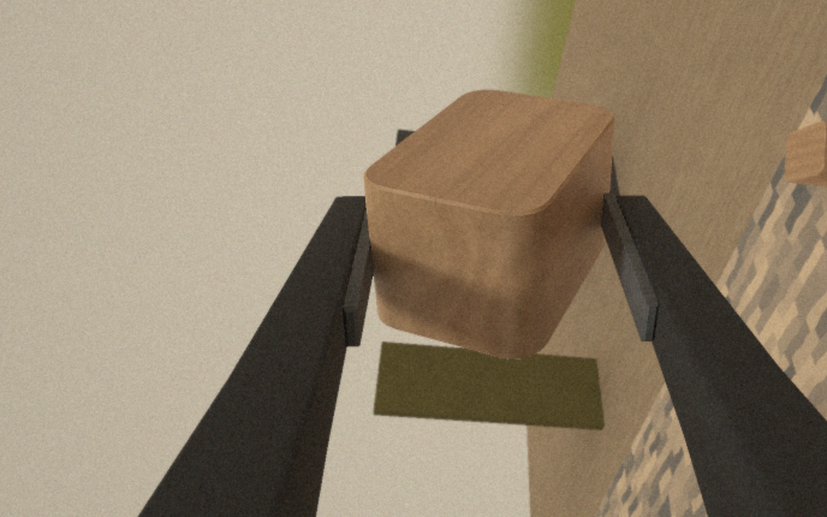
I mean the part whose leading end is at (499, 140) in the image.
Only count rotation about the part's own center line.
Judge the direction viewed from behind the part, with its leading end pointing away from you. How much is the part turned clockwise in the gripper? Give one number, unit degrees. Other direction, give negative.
-25.9
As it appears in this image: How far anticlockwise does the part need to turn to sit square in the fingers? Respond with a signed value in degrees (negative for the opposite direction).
+25.9
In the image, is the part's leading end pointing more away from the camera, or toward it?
Toward
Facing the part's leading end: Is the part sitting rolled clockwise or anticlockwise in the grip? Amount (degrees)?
Clockwise, 25.9°
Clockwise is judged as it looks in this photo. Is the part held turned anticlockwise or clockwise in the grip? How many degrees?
Clockwise, 25.9°
